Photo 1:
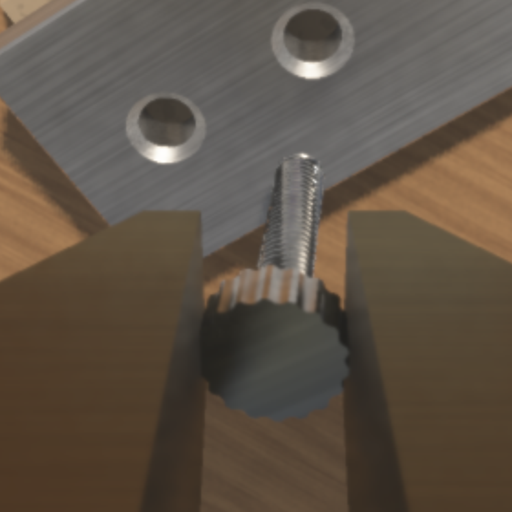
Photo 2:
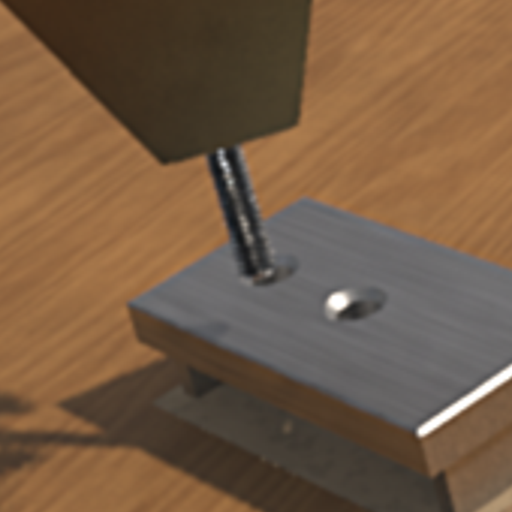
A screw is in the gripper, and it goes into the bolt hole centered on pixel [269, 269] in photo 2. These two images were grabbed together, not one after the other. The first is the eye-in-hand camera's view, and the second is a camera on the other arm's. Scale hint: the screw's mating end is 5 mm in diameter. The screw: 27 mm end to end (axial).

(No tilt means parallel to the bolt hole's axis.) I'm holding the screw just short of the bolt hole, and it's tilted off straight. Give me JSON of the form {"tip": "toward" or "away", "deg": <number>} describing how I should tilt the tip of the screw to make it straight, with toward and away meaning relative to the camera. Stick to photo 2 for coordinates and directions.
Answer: {"tip": "away", "deg": 5.7}

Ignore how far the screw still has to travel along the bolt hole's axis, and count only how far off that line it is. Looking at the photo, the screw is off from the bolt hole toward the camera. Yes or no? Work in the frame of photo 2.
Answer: Yes

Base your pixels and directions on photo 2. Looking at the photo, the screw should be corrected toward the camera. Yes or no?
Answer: No

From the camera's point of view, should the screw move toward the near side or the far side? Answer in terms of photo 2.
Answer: Toward the far side.
